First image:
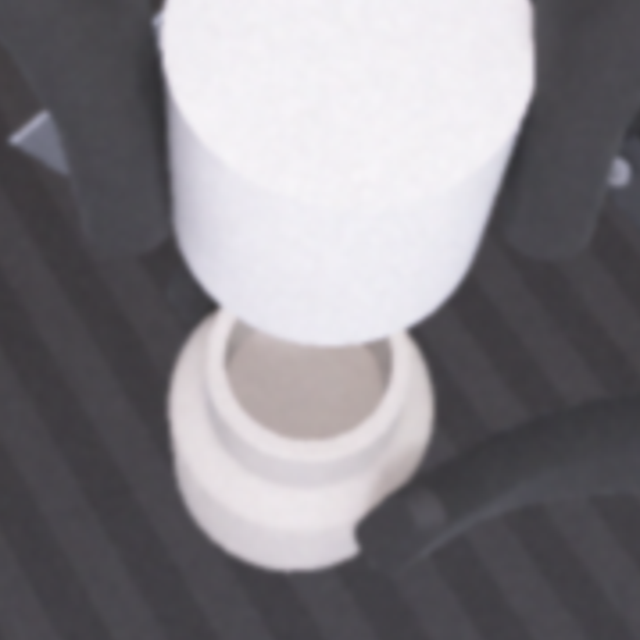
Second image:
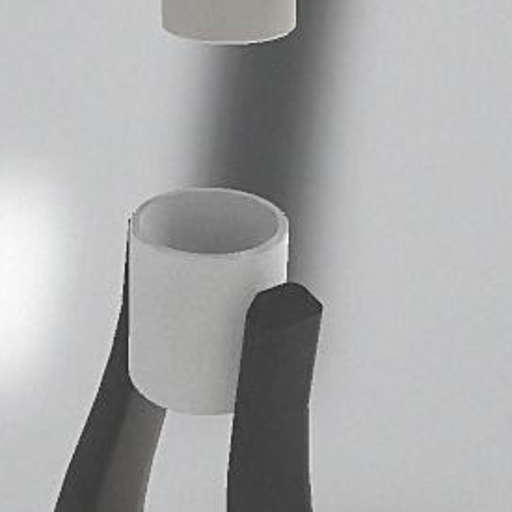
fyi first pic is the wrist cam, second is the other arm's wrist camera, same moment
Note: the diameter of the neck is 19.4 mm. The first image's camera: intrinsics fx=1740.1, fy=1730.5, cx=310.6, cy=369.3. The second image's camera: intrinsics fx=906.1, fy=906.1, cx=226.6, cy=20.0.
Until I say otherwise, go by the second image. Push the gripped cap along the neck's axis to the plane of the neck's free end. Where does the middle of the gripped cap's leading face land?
[208, 29]

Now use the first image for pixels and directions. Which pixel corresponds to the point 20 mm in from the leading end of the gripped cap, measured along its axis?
[345, 75]

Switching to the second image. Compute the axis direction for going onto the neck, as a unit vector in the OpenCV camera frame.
[0.00, -0.96, -0.27]

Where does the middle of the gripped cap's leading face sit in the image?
[209, 220]

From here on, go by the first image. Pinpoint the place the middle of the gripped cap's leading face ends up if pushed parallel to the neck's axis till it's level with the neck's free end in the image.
[309, 323]

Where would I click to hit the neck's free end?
[308, 359]

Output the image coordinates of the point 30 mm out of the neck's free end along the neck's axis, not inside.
[327, 245]

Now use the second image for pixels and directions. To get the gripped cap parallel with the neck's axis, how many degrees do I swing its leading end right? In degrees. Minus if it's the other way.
-2

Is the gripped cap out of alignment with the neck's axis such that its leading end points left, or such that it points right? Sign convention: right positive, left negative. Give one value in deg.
2

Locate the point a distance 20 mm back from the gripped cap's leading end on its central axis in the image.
[206, 337]

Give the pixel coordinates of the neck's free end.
[228, 25]

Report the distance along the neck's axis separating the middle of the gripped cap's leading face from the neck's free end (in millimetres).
30.0 mm

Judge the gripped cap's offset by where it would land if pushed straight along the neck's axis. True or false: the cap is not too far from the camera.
True

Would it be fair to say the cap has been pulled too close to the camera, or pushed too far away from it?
pulled

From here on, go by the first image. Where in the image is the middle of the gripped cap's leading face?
[327, 201]

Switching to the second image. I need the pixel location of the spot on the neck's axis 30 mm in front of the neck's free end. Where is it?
[228, 213]

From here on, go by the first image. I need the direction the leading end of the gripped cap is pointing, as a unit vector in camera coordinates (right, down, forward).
[-0.05, 0.33, 0.94]
